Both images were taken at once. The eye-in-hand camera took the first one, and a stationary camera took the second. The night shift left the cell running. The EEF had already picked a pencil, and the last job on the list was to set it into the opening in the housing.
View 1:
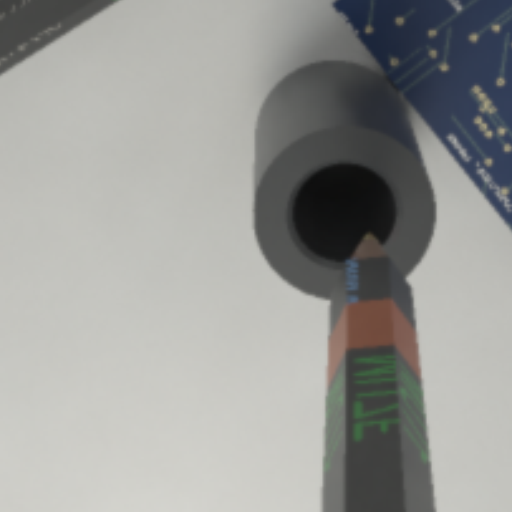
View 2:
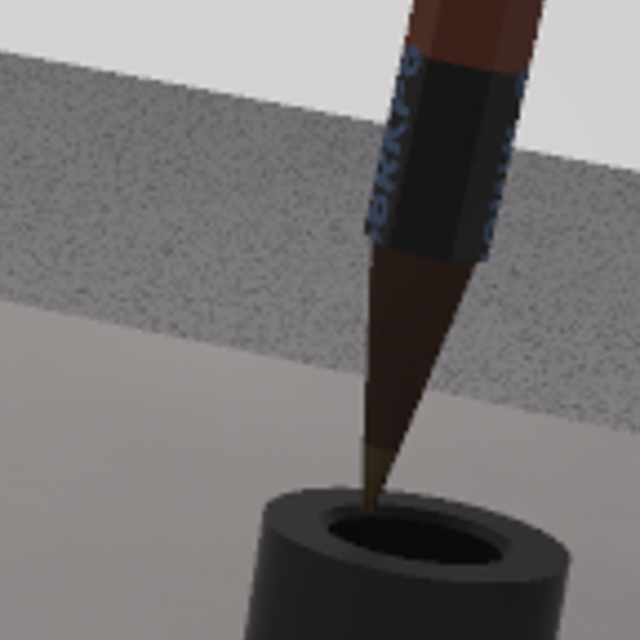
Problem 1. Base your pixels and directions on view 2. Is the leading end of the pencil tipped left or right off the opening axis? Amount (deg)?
left, 3.2 degrees

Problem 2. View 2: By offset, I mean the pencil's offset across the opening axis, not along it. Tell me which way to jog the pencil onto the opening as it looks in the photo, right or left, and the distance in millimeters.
Right, 4.4 millimeters

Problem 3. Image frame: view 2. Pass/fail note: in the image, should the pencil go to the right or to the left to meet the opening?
To the right

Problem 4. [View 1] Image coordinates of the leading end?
(369, 237)

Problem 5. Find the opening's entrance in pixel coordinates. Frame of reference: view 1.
(345, 214)

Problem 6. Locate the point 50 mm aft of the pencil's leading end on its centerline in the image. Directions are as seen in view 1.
(373, 372)

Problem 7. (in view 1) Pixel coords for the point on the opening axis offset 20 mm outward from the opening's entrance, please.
(352, 263)

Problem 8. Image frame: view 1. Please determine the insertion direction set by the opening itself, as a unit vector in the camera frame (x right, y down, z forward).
[-0.08, -0.23, 0.97]

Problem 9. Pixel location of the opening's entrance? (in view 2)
(416, 533)

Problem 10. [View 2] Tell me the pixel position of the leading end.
(367, 510)

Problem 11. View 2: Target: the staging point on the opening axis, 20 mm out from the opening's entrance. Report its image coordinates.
(453, 306)

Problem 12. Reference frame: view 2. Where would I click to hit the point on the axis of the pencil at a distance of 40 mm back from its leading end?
(467, 50)

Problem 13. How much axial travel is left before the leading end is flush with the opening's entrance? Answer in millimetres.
1.5 mm

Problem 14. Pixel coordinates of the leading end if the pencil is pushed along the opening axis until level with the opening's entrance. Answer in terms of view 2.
(364, 527)

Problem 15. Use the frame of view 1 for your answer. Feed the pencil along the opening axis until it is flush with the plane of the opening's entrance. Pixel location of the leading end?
(368, 233)

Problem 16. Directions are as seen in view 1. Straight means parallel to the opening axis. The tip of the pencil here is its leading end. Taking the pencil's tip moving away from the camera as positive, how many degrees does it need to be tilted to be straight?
-2.1°

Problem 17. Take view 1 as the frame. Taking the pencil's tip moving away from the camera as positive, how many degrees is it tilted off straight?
2.1°
